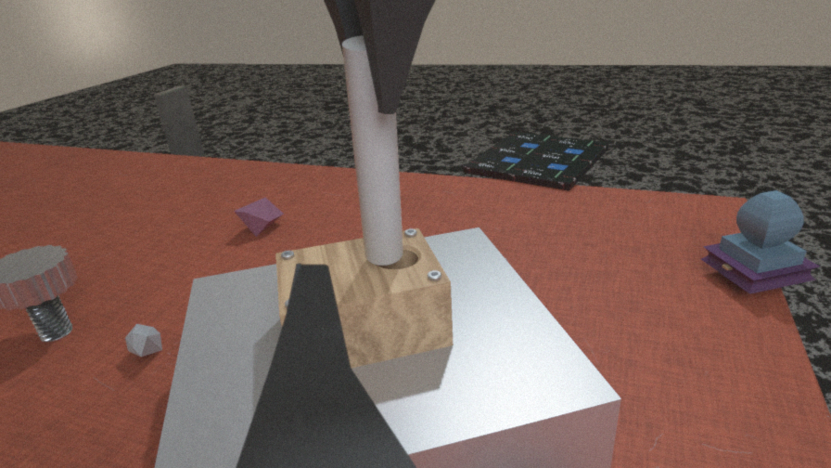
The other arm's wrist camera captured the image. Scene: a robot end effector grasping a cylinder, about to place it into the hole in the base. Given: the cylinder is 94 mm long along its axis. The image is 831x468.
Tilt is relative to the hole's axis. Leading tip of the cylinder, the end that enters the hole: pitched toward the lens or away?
Away
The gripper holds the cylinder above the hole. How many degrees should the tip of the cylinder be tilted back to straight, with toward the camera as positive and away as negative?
+9°
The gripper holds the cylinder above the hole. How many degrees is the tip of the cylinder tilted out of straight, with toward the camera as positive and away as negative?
-9°
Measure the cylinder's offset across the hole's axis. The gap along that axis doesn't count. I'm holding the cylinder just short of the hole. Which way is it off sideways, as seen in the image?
Left.
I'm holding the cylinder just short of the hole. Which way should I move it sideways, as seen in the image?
Right.
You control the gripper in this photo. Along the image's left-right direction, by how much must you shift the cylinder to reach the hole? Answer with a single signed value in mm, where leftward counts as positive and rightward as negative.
-5.8 mm
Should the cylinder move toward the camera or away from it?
away
